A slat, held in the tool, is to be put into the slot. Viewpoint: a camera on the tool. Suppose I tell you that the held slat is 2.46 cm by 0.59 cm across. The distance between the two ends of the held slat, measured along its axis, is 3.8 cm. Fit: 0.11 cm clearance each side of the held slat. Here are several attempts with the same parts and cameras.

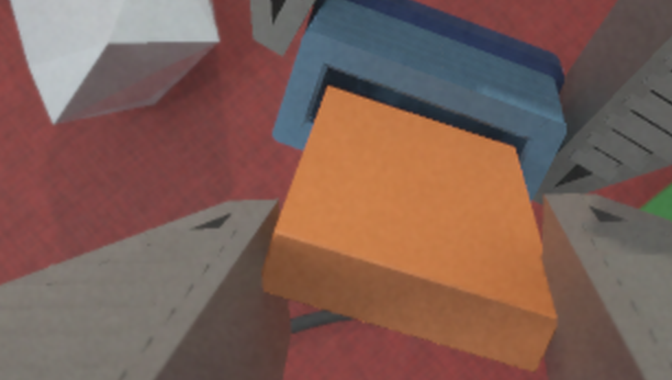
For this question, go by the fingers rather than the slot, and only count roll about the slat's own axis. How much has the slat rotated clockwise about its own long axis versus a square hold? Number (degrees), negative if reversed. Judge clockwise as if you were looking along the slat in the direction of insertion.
21
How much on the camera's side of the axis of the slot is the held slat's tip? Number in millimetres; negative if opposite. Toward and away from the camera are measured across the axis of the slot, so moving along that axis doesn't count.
0
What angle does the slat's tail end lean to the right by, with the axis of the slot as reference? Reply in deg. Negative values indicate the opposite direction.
3
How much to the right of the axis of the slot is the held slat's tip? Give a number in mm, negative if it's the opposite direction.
0
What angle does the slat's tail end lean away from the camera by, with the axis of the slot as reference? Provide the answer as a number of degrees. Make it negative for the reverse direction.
-5
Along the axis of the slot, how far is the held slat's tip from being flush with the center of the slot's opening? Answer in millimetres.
1 mm

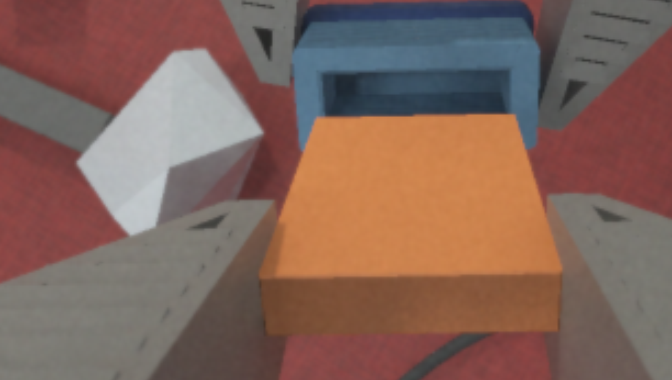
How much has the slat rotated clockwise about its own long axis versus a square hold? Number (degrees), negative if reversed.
0
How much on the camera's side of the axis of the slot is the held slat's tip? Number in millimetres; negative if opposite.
0
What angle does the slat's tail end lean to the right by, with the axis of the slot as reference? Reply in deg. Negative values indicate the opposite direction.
0
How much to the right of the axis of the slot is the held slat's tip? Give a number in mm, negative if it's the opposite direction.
0
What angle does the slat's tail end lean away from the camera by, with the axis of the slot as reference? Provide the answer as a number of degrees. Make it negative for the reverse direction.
0
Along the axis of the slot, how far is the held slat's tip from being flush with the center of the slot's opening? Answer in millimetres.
15 mm

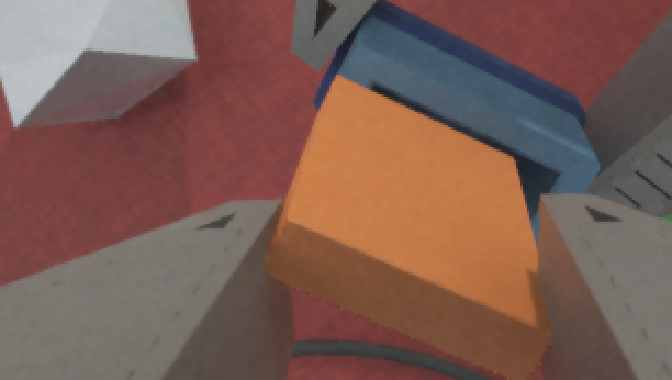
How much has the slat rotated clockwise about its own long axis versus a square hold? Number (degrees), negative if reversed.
28
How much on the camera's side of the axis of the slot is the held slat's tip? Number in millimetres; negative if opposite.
3
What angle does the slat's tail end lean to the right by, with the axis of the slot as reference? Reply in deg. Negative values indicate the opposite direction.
0
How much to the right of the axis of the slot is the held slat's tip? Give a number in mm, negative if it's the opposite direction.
-5
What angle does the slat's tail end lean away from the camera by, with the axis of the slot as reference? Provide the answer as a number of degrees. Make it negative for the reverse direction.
0
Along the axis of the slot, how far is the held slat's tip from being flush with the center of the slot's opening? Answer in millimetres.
0 mm

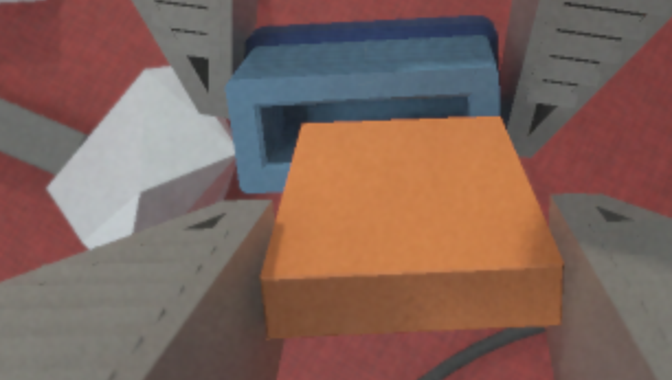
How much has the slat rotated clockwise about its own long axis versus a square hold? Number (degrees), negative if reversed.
0
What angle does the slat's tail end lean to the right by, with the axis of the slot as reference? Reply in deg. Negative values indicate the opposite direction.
3
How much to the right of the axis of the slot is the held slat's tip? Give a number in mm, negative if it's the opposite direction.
5
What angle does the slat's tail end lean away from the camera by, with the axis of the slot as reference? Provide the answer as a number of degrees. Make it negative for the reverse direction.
-2
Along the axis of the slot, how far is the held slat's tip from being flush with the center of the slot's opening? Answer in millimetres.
3 mm

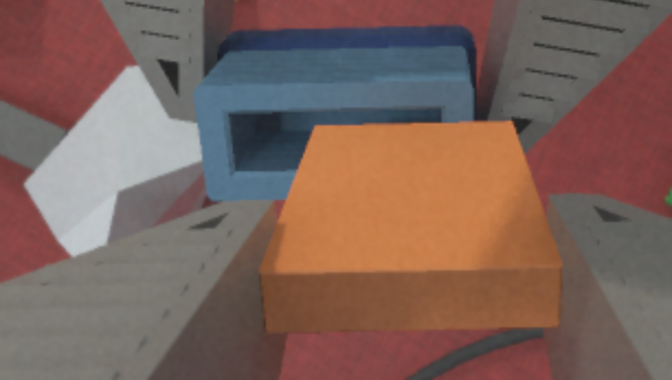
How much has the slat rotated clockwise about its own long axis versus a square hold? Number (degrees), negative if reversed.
0
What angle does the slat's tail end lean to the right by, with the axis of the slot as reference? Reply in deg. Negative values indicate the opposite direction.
0
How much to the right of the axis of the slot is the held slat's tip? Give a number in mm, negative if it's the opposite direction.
10
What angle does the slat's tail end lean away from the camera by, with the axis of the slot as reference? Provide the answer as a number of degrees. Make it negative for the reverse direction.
-2
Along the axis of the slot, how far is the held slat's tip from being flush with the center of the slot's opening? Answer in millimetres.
0 mm

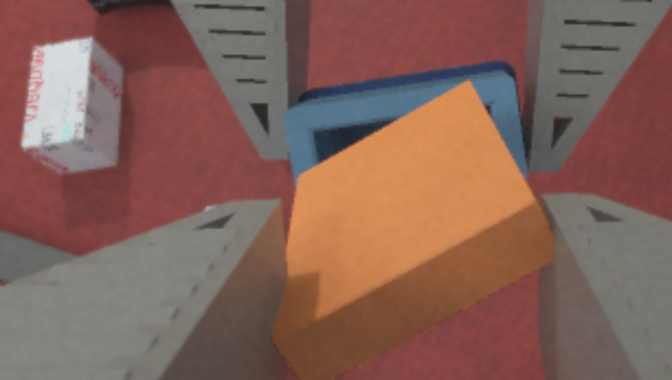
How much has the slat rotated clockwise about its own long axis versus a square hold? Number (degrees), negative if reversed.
-28
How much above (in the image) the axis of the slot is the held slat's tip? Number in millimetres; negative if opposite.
2
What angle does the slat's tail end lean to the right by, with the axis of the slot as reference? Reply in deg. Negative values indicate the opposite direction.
7
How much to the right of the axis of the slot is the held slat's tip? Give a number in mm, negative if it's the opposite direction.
0
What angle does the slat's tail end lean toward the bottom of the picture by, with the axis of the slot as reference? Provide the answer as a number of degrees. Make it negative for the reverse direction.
11
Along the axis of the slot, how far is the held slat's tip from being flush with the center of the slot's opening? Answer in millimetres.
Hard to tell from nearly end-on: probably 7 to 20 mm. A side view would settle it.

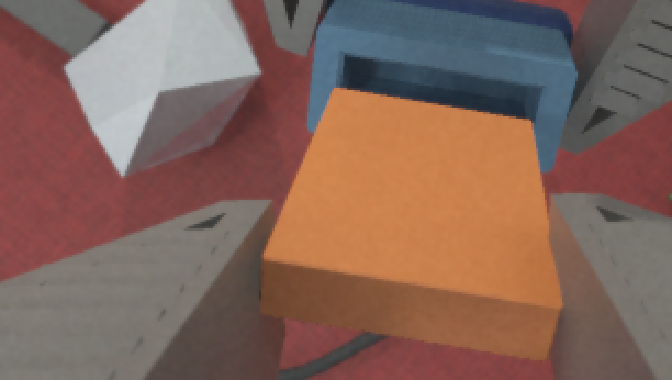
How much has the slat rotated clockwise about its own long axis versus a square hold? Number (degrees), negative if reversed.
10
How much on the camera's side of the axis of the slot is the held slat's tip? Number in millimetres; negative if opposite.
0
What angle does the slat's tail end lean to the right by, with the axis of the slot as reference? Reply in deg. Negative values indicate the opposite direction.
0
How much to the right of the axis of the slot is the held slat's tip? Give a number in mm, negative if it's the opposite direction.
-1
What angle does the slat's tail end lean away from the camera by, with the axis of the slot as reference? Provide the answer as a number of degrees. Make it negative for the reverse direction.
0
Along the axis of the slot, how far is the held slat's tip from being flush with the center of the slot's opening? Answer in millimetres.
9 mm

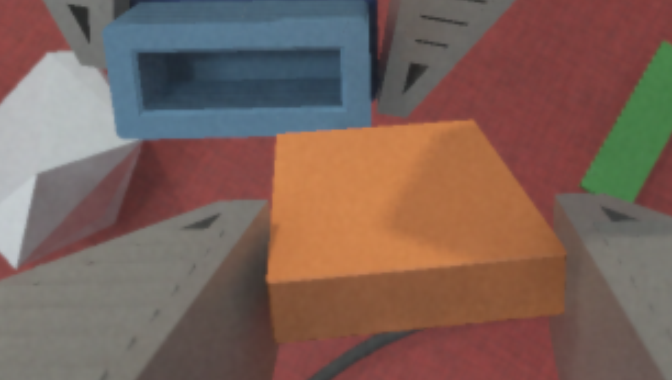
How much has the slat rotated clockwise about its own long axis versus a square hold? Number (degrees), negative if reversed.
0
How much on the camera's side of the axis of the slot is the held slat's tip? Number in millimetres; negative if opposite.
-2
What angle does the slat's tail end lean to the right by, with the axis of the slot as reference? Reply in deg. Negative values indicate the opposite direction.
4
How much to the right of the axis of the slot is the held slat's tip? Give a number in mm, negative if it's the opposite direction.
19
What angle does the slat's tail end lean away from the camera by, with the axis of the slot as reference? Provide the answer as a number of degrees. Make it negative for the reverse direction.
-3
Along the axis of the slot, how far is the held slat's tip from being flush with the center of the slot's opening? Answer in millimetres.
10 mm
